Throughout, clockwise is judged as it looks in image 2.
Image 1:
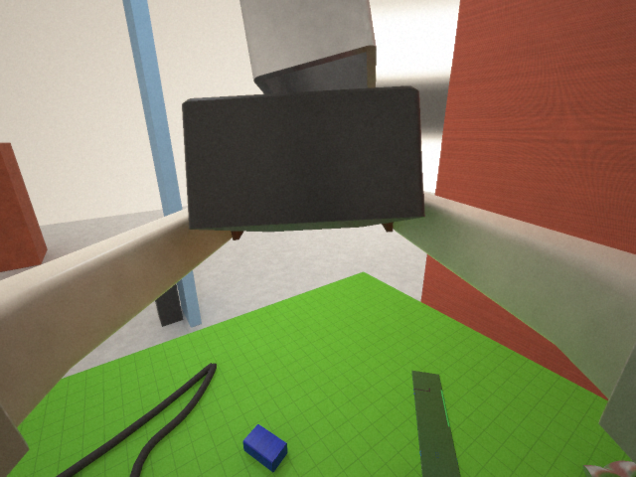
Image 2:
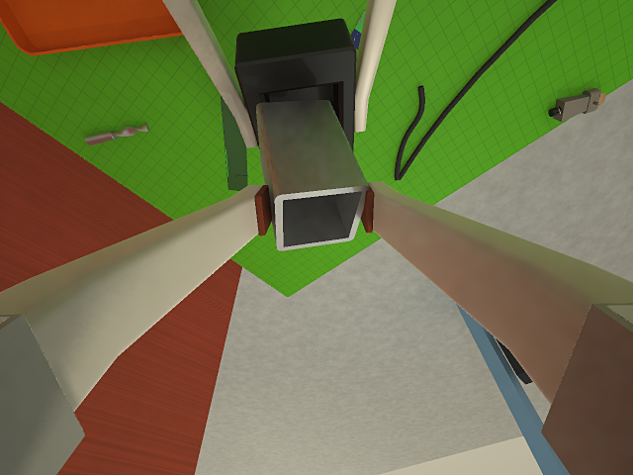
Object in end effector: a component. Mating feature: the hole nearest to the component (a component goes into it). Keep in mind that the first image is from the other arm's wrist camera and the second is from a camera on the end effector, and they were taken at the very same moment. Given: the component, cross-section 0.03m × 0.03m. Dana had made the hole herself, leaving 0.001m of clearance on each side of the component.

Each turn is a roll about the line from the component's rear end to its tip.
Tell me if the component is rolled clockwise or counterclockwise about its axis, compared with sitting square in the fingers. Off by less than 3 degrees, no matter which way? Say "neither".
clockwise
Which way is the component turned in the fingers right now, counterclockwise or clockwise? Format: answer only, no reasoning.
clockwise
